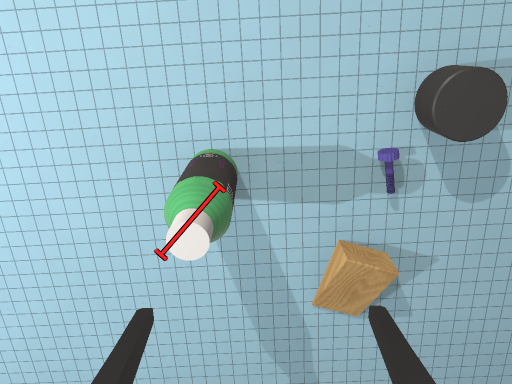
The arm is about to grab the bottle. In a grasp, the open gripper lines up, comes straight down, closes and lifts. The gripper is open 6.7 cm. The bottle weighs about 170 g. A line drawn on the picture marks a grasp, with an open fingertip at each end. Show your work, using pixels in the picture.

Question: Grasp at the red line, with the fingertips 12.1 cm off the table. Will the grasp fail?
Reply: Open fingertips: [161, 254] and [219, 186]
Way in: clear.
The fingers overlap it by 2.0 cm from their tips.
Width at the pads: 2.7 cm
Once gripped, the pads press on it head-on.
Weight: about 170 g
Center of mass: [204, 195], 0.4 cm horizontally from the middle of where it's gripped
The pads can hold that.
Answer: No
